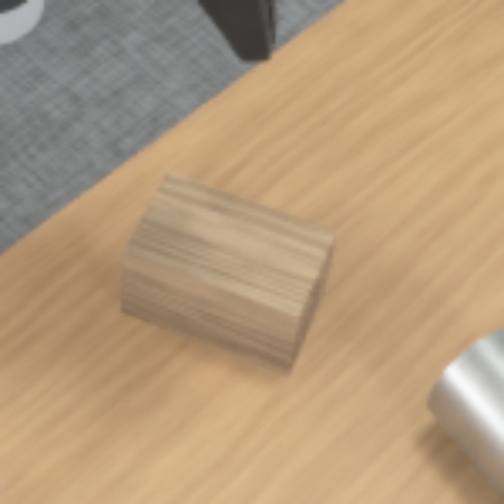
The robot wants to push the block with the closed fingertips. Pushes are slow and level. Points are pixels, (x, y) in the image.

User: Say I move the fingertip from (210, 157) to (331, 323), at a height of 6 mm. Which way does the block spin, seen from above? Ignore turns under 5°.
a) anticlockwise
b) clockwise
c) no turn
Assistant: b
